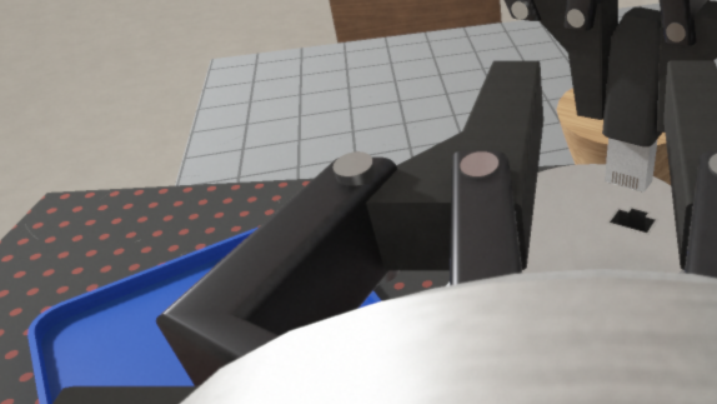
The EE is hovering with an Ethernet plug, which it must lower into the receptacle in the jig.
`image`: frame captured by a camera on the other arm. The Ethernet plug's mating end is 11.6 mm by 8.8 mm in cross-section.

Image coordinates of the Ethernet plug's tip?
(628, 182)

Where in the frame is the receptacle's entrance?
(632, 221)

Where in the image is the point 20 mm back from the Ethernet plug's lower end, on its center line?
(635, 115)

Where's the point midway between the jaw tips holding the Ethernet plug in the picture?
(637, 115)

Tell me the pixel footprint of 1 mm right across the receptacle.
3.4

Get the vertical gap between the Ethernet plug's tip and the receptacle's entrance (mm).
19.3

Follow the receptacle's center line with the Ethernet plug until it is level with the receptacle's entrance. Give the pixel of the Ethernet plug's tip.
(626, 237)

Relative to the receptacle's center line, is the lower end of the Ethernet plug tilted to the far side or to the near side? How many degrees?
6 deg to the near side

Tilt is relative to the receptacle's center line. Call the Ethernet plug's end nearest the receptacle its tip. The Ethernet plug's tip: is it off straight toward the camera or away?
Toward, by 6°.

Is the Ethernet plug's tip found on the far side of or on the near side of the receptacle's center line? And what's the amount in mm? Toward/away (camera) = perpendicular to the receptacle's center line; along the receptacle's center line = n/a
7.6 mm to the near side

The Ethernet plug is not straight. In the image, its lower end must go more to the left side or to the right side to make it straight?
right

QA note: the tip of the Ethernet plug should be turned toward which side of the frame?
Right
